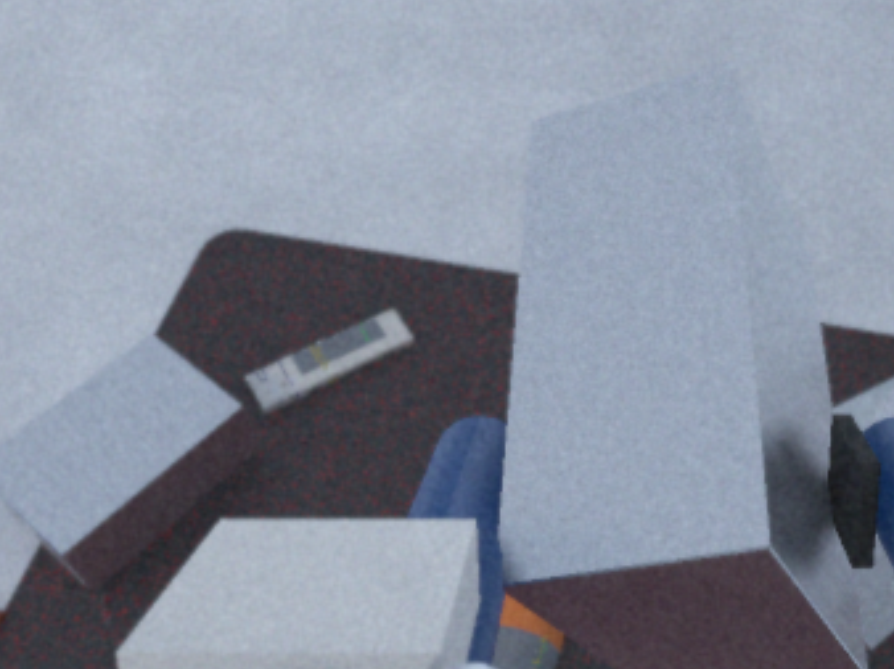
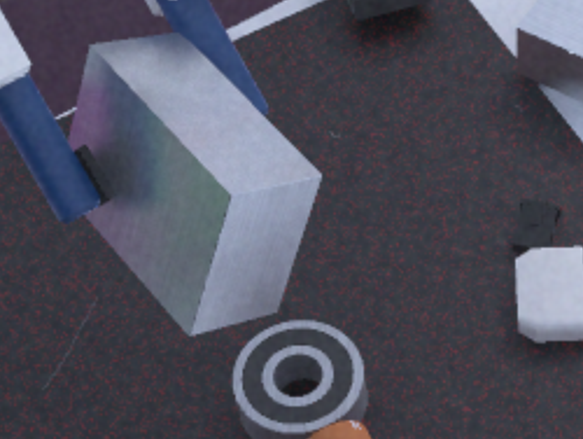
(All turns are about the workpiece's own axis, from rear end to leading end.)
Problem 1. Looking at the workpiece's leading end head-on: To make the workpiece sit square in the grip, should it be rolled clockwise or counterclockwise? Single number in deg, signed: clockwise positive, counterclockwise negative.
-22.5

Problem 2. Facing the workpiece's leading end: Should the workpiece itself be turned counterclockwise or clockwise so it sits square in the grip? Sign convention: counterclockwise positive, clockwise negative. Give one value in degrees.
22.5

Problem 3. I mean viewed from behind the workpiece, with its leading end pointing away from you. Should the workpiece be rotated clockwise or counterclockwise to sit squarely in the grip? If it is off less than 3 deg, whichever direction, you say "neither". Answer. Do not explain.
Clockwise
